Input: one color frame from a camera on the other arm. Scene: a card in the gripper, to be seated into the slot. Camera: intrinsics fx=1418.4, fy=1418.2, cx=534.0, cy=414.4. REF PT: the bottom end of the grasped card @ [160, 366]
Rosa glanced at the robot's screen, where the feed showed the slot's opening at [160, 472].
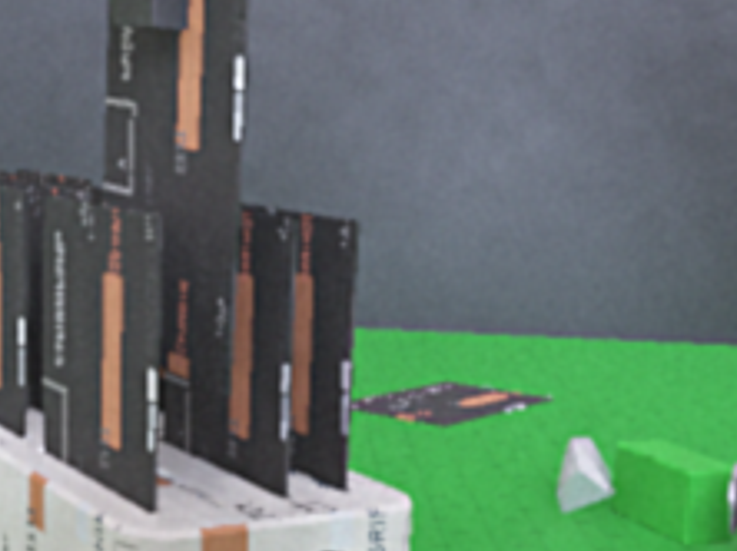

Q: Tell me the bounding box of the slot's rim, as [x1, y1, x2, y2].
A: [104, 445, 224, 504]
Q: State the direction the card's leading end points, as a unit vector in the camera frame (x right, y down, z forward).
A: [-0.09, 0.97, 0.22]
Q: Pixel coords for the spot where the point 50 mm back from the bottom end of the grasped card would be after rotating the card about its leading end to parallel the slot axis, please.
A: [165, 102]
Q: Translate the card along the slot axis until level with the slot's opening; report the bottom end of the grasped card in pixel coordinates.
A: [158, 471]
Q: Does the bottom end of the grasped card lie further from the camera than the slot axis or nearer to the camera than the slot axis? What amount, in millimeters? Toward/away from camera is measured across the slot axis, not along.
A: Can't tell exactly from this view: somewhere between 9 mm nearer and 4 mm further. I'd look again from closer, or from another side.
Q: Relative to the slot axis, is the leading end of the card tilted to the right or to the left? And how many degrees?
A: left, 1°
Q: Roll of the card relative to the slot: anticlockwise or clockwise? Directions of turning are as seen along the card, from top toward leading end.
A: anticlockwise
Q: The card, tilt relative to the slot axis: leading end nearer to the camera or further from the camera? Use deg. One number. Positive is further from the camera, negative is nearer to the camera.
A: +3
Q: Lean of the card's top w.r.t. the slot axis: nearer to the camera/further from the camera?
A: nearer
